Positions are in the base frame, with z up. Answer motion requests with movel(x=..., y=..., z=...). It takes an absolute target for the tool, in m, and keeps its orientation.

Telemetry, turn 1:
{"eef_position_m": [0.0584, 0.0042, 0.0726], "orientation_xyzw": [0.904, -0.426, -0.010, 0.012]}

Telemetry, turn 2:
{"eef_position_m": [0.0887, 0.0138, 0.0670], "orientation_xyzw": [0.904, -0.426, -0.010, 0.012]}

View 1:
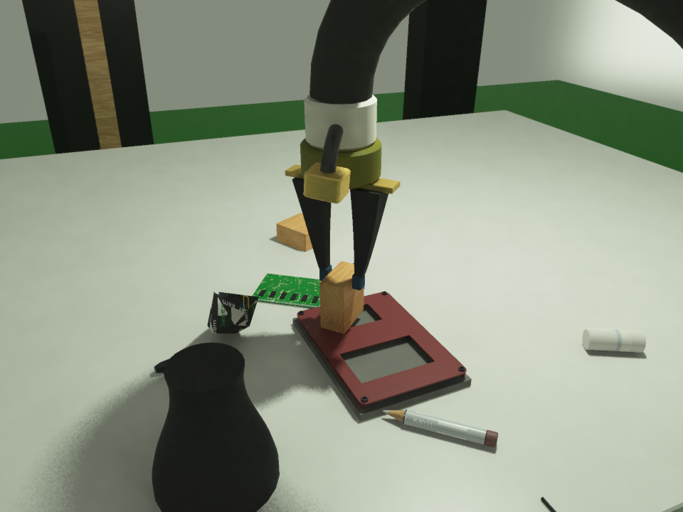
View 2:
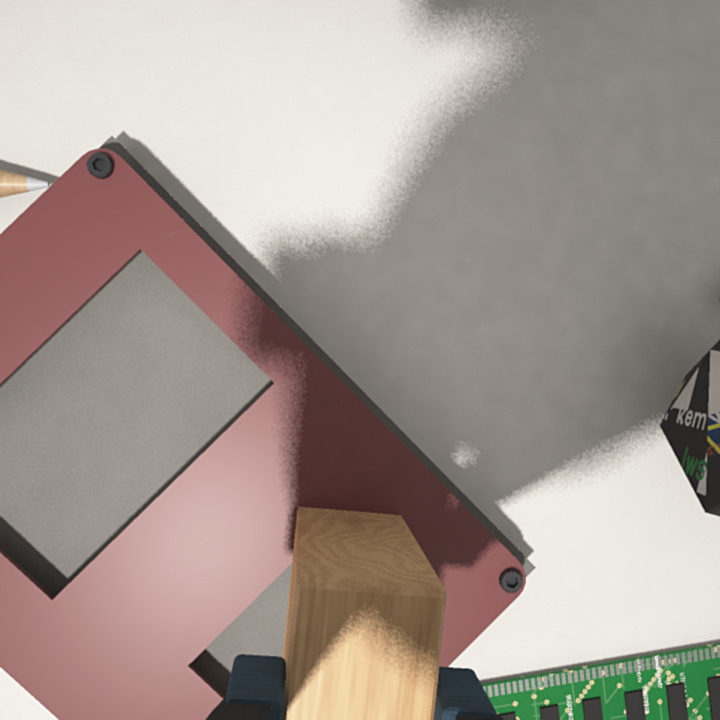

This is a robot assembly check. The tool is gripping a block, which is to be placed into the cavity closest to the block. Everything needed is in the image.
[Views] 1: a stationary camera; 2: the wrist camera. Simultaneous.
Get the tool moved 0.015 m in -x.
movel(x=0.0737, y=0.0138, z=0.0670)
